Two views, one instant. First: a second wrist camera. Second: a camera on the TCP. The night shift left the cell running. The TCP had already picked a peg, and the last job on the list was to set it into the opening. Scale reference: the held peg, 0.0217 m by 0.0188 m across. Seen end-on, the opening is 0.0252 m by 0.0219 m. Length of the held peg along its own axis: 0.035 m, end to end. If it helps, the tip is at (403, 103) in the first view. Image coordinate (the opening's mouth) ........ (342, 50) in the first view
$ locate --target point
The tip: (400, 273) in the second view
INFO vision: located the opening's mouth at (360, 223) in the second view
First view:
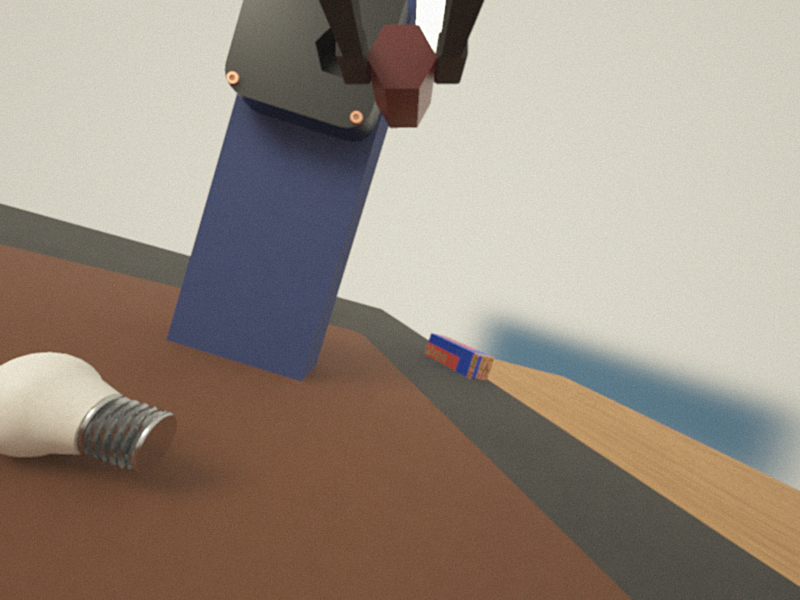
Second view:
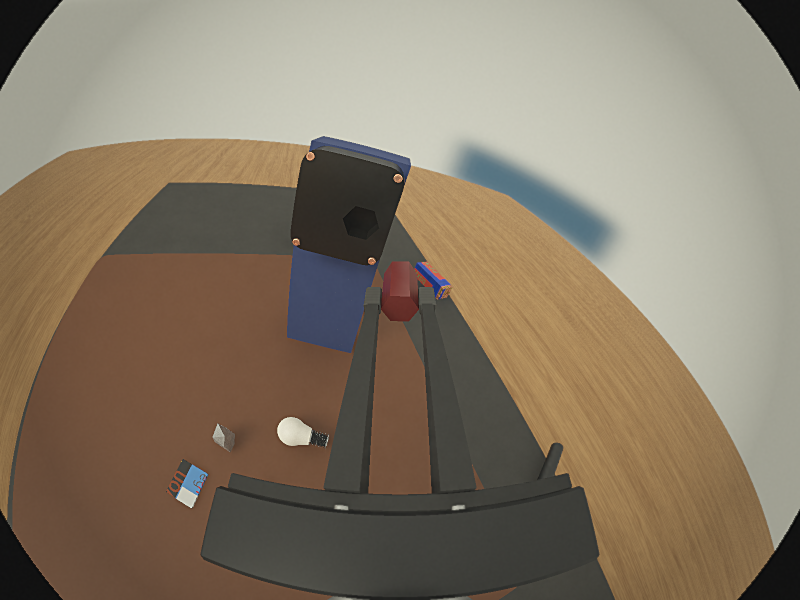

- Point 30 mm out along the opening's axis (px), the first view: (329, 2)
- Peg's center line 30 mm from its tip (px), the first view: (402, 65)
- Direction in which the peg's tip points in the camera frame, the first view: [0.01, -0.08, 1.00]
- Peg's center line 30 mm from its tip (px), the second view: (399, 303)
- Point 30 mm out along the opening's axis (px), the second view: (354, 243)
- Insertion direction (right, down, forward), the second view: [0.01, -0.62, 0.79]
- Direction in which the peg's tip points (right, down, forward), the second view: [0.01, -0.64, 0.77]
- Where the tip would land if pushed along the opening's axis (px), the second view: (400, 261)
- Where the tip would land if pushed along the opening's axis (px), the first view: (403, 119)
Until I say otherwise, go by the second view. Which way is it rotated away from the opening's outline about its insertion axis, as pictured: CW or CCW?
CCW
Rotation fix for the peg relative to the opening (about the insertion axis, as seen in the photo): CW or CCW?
CW
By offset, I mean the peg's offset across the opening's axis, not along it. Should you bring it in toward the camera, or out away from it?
In toward the camera
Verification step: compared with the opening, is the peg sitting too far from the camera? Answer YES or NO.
YES
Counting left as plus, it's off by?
-30.5 mm
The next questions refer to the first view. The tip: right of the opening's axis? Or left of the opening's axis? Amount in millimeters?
Right, 21.2 mm
